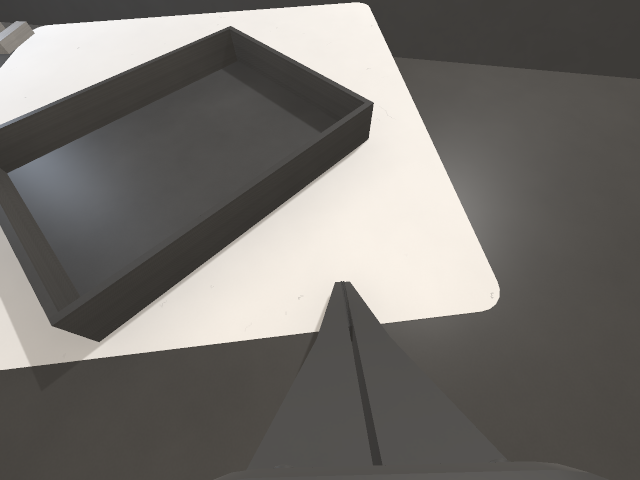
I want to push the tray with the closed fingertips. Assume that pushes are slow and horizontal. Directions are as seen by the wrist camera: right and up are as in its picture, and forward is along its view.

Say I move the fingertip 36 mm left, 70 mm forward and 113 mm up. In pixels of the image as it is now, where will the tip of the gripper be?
(286, 120)

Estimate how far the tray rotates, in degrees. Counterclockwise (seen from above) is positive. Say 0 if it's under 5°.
25
